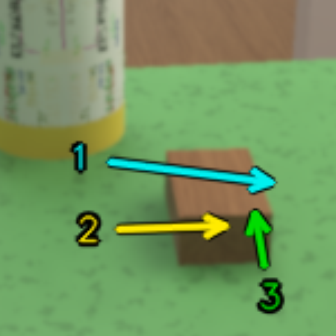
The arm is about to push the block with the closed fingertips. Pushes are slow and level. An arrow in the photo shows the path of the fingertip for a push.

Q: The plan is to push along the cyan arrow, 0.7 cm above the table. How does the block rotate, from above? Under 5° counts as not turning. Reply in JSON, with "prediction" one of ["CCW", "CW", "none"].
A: {"prediction": "CW"}
